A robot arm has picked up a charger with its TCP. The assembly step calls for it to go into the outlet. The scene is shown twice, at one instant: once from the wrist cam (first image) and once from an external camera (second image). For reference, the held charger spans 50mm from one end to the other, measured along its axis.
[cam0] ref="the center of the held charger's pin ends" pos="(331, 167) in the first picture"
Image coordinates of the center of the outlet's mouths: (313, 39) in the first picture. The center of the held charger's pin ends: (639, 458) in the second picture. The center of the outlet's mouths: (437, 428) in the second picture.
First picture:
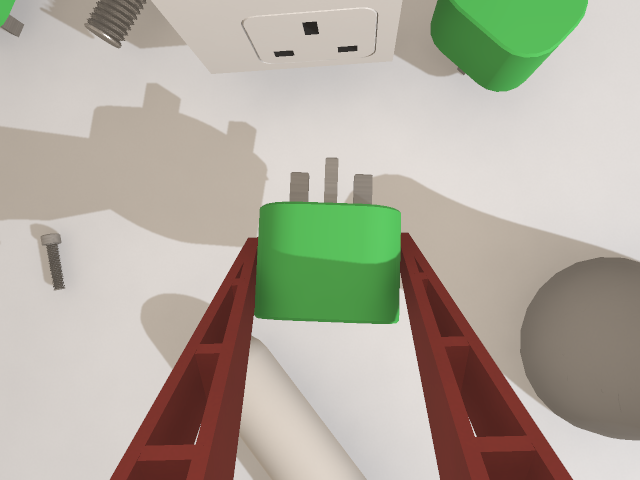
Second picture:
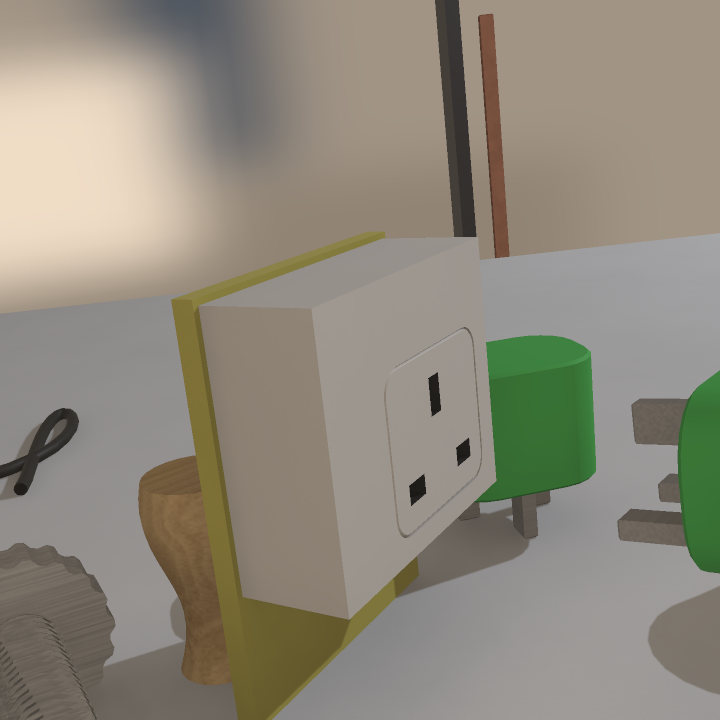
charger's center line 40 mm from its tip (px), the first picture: (327, 288)
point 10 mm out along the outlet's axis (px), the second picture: (481, 432)
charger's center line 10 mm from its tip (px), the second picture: (690, 460)
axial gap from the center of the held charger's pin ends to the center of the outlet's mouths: 41 mm
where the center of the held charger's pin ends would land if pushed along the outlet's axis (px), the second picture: (448, 439)
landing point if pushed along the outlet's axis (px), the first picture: (326, 43)

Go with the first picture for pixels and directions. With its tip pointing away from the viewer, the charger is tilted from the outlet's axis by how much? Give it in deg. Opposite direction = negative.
5

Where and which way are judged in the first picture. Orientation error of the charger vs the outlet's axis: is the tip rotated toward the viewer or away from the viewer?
away

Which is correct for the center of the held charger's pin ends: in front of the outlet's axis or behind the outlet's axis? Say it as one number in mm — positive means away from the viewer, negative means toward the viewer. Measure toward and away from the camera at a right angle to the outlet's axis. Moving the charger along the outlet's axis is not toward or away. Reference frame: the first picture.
4

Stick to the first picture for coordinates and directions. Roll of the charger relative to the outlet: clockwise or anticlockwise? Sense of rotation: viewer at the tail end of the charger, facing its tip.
clockwise

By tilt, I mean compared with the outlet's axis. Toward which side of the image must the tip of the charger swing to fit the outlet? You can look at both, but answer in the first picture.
Left

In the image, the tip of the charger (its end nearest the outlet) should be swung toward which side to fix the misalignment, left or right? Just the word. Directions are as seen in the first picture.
left

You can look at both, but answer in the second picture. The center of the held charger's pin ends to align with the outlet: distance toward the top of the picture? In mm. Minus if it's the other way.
2

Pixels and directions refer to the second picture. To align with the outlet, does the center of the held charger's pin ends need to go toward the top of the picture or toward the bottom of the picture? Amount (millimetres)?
up, 2 mm
